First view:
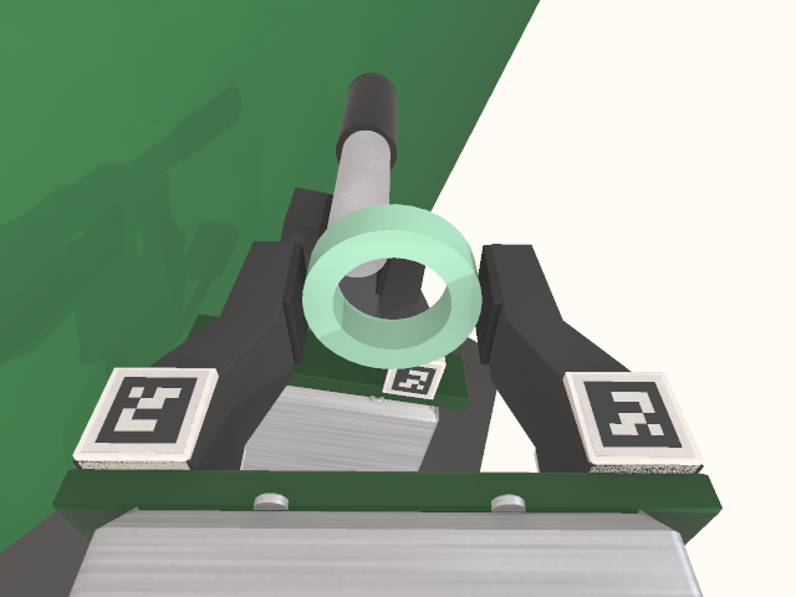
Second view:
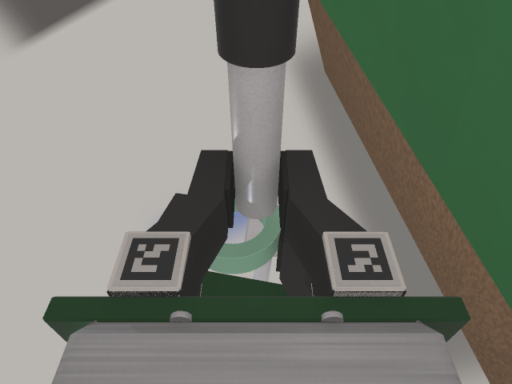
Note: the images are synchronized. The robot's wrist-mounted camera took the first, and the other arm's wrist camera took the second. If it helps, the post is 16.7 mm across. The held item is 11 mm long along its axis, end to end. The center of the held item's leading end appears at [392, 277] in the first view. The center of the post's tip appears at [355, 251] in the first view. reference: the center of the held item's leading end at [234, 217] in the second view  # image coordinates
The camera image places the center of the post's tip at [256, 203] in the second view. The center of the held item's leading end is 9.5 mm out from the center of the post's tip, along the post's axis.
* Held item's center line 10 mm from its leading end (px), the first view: [392, 303]
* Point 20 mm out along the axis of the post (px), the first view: [350, 300]
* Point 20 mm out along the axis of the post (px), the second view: [256, 234]
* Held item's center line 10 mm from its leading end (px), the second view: [235, 232]
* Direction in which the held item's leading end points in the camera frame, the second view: [0.00, -0.72, -0.70]
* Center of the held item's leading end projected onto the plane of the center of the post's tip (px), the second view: [233, 202]
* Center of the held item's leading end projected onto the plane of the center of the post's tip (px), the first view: [392, 255]

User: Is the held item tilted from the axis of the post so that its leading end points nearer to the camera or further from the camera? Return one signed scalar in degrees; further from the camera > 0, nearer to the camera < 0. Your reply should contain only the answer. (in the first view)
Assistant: -0.1

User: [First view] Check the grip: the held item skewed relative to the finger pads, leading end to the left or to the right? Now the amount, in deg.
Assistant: Left, 0.1°

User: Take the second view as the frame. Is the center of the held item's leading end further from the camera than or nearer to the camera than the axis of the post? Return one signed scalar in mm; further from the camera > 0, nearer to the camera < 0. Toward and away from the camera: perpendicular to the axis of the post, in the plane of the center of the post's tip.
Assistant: 1.1

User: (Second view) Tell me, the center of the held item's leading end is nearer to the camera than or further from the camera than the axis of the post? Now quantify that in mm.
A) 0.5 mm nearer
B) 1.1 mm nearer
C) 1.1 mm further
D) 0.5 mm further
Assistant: C
